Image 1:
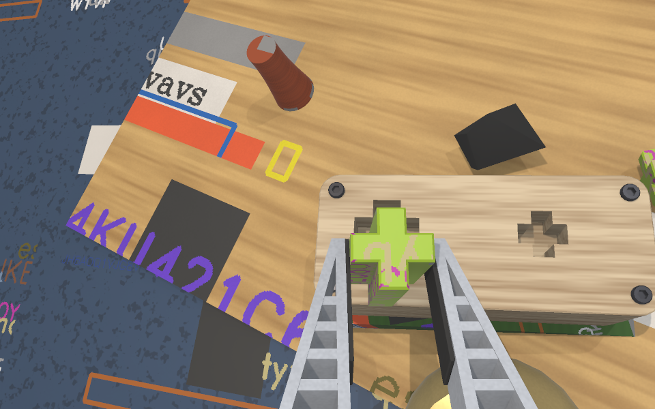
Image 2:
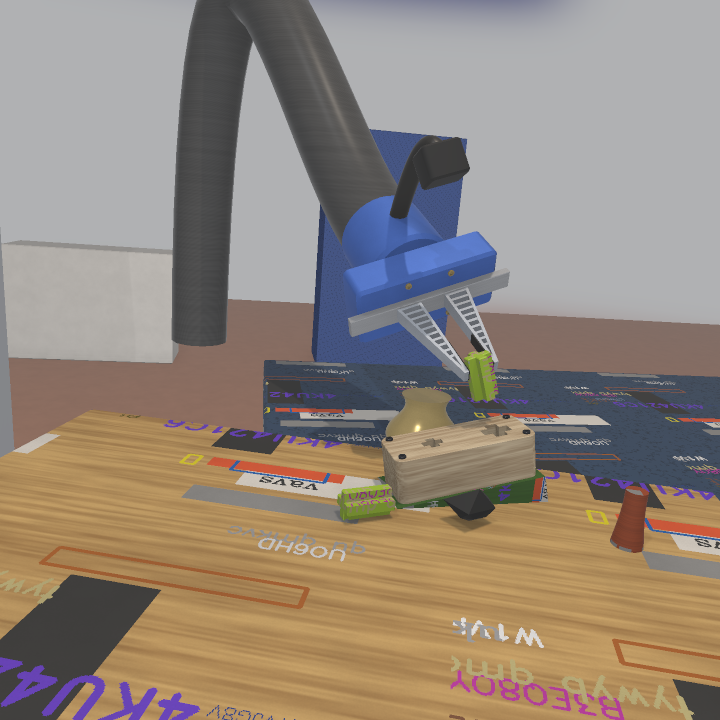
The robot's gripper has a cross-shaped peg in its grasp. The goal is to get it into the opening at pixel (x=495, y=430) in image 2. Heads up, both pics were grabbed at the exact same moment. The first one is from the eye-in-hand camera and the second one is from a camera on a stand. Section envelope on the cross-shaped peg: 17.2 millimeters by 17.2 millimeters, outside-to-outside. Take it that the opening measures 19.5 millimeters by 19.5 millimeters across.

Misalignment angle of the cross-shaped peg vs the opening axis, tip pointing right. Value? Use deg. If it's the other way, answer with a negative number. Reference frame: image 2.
8
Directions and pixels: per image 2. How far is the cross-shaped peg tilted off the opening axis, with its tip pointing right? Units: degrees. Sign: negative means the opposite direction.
8
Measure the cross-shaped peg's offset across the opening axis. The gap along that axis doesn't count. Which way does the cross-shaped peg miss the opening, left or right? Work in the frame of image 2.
left
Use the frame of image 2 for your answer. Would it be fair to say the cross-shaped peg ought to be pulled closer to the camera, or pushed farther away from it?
pulled
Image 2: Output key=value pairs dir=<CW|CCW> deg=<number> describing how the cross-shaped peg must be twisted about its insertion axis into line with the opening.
dir=CW deg=3
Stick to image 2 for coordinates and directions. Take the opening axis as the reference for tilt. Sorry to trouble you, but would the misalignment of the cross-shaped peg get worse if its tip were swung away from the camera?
Yes
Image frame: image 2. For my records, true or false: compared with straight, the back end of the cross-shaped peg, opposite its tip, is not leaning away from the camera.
True
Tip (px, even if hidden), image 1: [379, 272]
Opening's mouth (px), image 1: [386, 230]
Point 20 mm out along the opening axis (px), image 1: [382, 211]
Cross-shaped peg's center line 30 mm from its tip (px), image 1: [392, 248]
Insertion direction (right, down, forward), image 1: [0.15, 0.30, 0.94]
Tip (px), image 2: [485, 396]
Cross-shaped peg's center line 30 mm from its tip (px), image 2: [477, 356]
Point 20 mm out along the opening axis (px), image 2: [494, 402]
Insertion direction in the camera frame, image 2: [0.10, 0.95, 0.29]
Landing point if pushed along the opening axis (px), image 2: [486, 421]
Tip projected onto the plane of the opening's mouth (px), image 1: [382, 284]
